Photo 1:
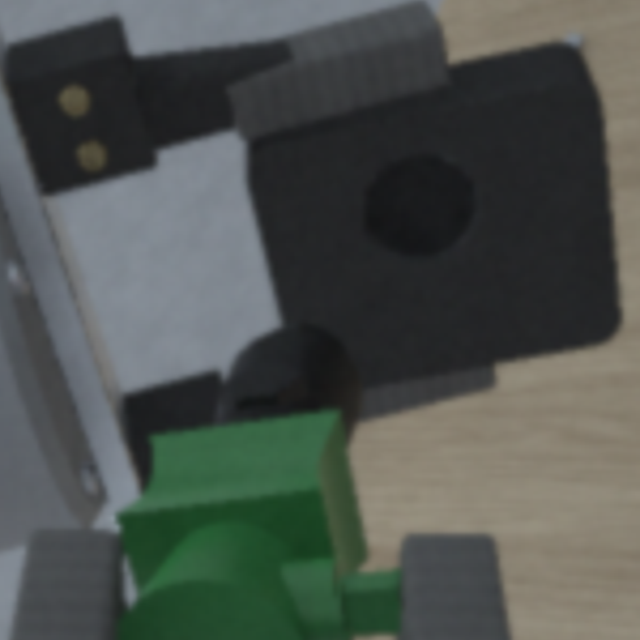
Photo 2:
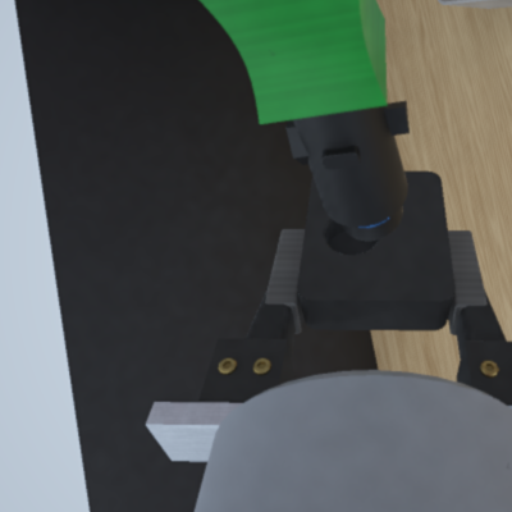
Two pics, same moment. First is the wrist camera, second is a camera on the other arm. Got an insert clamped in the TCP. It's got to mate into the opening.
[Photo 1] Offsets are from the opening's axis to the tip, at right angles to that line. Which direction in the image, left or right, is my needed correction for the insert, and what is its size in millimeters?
Right, 18.2 mm

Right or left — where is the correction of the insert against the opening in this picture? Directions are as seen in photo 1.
Right

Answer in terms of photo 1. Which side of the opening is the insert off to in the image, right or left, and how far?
Left, 18.2 mm

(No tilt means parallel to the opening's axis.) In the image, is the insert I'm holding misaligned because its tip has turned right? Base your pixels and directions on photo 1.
Yes

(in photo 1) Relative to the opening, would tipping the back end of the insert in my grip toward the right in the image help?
Yes

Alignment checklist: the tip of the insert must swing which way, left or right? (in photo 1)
left

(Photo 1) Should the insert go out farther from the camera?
No

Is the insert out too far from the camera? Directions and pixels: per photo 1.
Yes

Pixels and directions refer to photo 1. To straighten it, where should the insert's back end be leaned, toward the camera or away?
It should be leaned away from the camera.

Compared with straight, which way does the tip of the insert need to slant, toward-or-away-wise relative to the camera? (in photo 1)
Toward the camera
